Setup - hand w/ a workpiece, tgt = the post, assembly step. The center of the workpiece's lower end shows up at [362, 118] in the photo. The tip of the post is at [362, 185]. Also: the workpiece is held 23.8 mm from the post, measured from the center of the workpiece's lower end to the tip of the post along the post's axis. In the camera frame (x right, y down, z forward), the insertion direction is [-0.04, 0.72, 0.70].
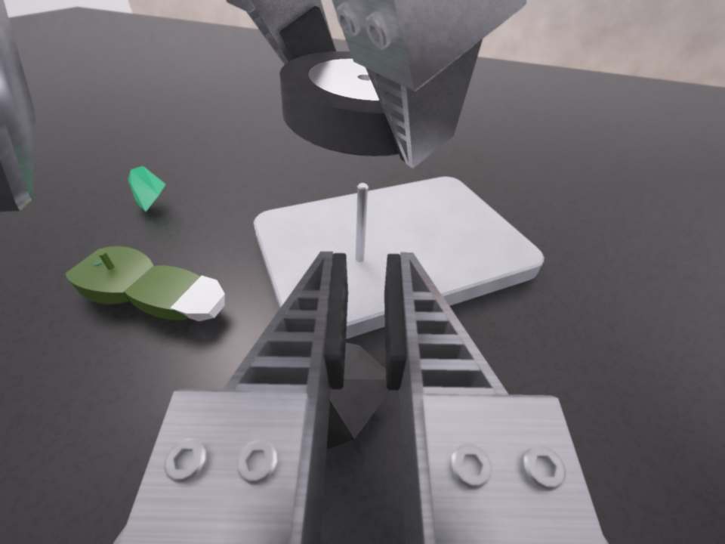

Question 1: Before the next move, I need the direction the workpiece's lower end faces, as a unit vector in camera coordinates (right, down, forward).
[-0.09, 0.69, 0.72]

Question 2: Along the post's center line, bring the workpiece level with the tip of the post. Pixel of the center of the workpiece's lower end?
[359, 191]

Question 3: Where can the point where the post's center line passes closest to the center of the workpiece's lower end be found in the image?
[365, 113]

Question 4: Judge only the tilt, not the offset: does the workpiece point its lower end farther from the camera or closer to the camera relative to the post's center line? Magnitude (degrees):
Farther, 2°

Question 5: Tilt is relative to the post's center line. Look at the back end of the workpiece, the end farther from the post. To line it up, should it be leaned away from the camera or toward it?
Away

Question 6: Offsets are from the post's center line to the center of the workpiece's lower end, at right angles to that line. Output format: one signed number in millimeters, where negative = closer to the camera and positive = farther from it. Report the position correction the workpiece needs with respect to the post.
3.8

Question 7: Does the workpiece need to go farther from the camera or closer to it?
Farther from the camera, by 3.8 mm.

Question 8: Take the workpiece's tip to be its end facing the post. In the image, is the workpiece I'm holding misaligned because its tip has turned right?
No

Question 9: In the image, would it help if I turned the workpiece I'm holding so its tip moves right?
Yes

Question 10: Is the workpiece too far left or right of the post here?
left

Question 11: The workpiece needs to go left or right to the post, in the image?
Right
